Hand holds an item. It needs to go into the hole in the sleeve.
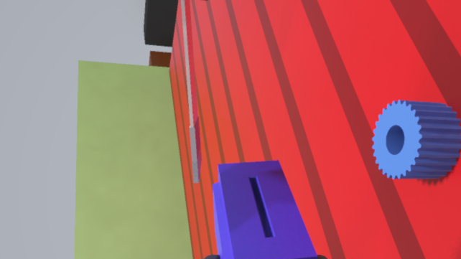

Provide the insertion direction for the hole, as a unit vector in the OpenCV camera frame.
[-0.03, 0.83, 0.56]
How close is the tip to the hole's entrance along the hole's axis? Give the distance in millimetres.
9 mm
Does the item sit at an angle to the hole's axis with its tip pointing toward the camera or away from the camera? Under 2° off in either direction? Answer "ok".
toward
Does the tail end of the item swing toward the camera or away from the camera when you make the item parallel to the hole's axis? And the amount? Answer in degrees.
toward, 19°
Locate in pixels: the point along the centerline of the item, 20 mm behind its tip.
(190, 68)
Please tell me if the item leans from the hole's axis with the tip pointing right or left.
right
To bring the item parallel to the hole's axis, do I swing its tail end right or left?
right
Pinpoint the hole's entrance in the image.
(260, 203)
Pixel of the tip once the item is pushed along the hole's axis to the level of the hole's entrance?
(200, 205)
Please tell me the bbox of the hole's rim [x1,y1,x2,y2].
[249, 176, 273, 236]
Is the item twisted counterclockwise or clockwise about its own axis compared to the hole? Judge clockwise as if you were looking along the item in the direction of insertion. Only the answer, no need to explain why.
clockwise
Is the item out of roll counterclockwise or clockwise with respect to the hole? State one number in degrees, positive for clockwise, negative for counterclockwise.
3
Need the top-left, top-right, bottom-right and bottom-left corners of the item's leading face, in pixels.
(197, 160), (201, 159), (198, 182), (193, 182)
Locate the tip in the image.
(198, 170)
